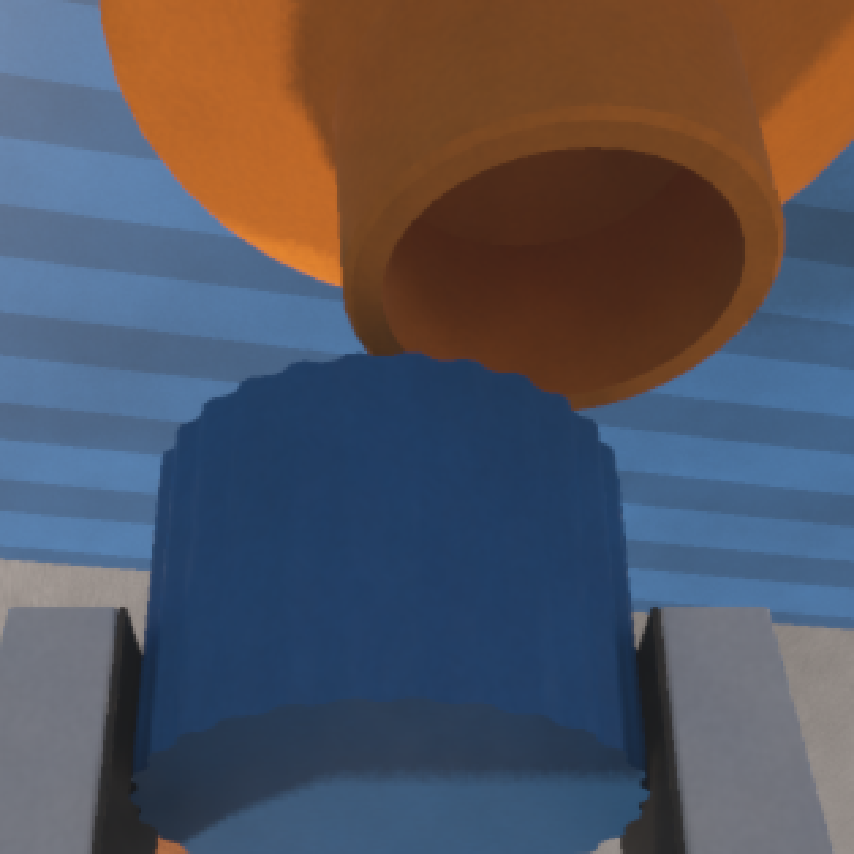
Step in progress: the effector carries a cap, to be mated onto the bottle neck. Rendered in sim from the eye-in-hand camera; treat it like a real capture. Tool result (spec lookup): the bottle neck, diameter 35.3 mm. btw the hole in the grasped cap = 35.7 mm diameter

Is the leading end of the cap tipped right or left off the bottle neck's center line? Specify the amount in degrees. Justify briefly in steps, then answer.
Leading end at (389, 497)
20 mm back along its center line: (389, 706)
If it were straight, that would be at (402, 705)
The difference has a component of 13.7 px left
At about 12.43 px/mm, that's 13.7 / 12.43 = 1.1 mm
Its rear end leans asin(1.1 / 20) = 3° that way, so its leading end points right
=> right, 3 deg
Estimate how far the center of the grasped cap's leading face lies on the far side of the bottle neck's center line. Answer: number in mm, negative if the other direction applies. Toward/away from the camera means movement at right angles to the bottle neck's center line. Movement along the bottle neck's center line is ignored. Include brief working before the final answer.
Leading end at (389, 497), bottle neck at (562, 286)
Gap along the axis ≈ 8.1 mm
Pushed straight on, it lands at (384, 422)
Its miss has a component of 114.3 px away from the camera
Scale that way ≈ 7.46 px/mm
Offset = 114.3 / 7.46 = 15.3 mm
=> 15.3
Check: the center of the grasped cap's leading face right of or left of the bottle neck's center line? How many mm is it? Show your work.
Leading end at (389, 497), bottle neck at (562, 286)
Gap along the axis ≈ 8.1 mm
Pushed straight on, it lands at (384, 422)
Its miss has a component of 190.9 px left
Scale that way ≈ 11.8 px/mm
Offset = 190.9 / 11.8 = 16.2 mm
=> left, 16.2 mm
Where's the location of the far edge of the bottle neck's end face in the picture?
(564, 412)
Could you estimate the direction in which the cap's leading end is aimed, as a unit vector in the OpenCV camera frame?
[0.00, -0.87, 0.49]
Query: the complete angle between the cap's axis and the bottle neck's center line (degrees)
3 deg
